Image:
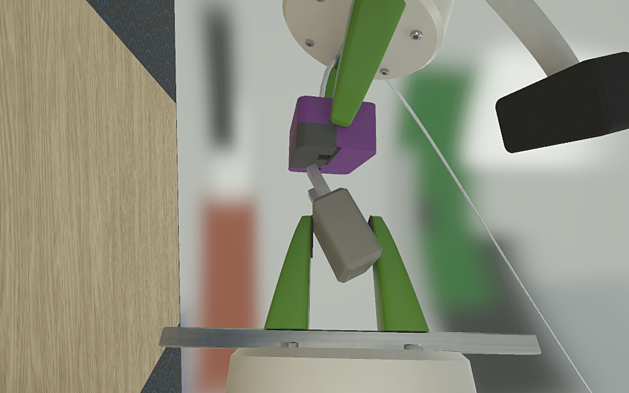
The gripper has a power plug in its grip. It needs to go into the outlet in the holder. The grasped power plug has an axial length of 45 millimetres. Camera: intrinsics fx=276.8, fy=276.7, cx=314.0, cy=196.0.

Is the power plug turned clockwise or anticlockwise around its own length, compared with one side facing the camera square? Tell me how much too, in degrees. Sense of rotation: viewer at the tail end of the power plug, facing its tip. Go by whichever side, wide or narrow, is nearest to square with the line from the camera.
Clockwise, 12.1°

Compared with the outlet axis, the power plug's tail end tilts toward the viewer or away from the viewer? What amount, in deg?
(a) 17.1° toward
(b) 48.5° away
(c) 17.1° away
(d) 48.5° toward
a

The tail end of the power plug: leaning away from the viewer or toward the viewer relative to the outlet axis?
Toward

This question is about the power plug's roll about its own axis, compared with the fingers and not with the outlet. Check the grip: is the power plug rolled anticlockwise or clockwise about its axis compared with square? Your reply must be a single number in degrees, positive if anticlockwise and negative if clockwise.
-1.1

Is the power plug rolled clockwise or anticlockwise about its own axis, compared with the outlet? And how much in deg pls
Anticlockwise, 6.7°

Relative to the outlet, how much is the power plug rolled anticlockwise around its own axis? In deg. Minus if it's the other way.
6.7

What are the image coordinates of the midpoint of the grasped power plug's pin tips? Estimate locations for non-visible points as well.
[311, 180]

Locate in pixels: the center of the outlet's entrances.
[319, 164]

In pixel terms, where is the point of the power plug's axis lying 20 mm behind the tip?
[330, 217]

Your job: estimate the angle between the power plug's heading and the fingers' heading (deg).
27.0°

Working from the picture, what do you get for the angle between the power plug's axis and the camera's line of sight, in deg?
64.2°

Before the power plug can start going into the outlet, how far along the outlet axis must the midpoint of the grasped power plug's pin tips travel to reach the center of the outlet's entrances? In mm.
8 mm

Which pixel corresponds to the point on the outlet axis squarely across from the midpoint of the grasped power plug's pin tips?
[318, 180]

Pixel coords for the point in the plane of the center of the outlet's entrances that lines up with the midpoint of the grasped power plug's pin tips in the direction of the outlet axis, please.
[311, 163]
